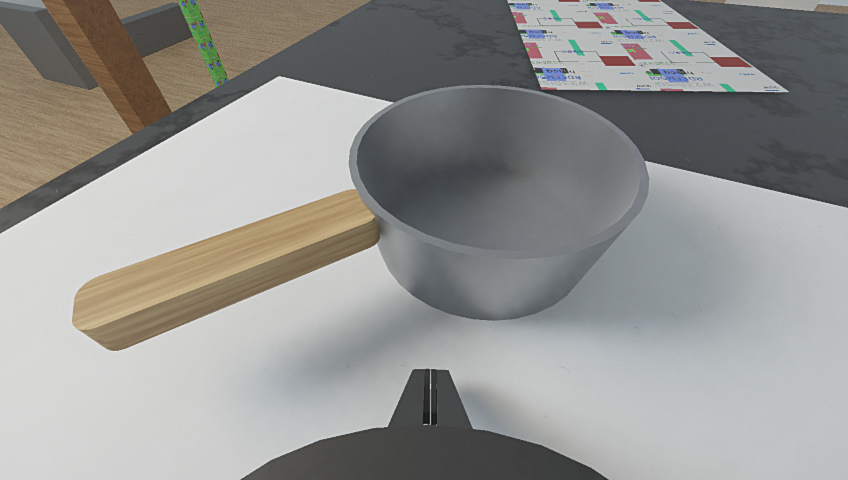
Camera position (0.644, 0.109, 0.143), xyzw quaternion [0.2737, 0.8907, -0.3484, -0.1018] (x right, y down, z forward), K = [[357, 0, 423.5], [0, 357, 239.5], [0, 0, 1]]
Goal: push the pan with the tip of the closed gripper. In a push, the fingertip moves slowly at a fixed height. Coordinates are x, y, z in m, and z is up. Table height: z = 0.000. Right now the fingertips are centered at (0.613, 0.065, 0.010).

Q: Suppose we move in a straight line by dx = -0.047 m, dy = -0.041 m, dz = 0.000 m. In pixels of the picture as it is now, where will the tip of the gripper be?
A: (462, 252)

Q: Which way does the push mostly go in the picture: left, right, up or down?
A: up

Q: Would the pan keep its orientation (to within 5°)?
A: Yes
